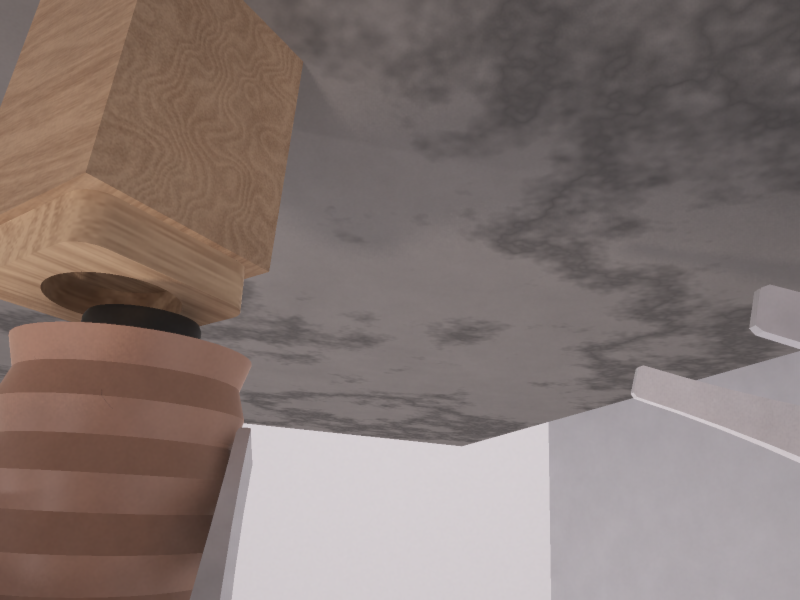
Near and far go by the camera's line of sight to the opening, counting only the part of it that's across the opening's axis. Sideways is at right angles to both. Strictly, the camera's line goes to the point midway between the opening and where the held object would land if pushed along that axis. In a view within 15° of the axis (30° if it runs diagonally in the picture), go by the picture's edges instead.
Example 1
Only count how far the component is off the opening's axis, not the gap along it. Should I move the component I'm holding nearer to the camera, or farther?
I should move it nearer.
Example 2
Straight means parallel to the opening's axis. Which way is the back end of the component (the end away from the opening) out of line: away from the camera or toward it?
Away from the camera
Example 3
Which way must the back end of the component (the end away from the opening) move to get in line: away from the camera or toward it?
Toward it
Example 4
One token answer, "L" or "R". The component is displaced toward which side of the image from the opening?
R
